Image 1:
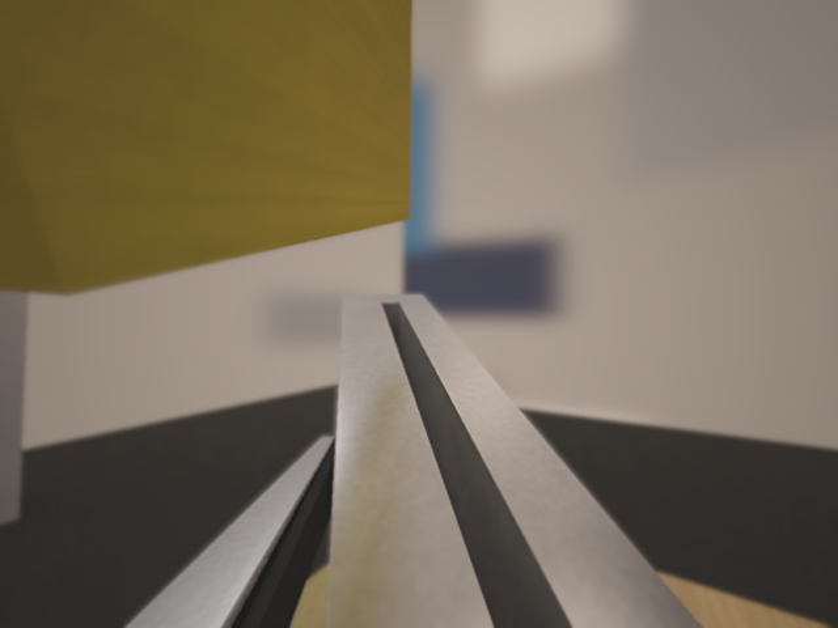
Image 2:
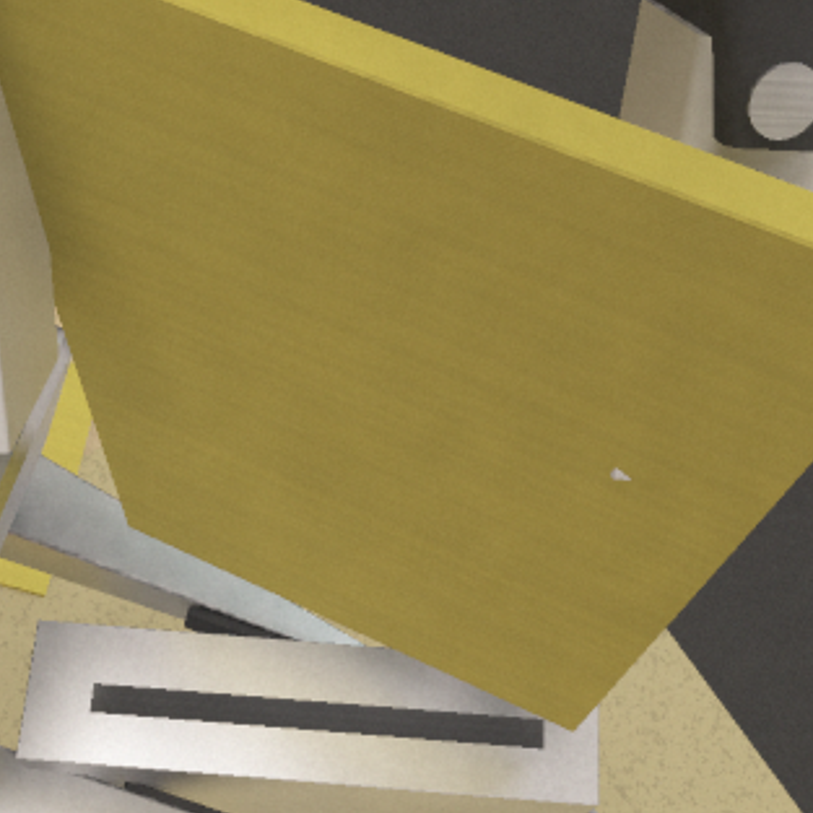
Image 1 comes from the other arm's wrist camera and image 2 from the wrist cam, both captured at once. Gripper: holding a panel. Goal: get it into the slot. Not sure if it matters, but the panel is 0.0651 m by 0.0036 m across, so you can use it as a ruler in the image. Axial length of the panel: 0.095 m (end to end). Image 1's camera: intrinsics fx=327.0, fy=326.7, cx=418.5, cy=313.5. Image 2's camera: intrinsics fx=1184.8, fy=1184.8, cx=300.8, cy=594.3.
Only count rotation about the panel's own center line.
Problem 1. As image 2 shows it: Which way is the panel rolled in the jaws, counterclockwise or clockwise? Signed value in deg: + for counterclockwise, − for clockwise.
-23.8
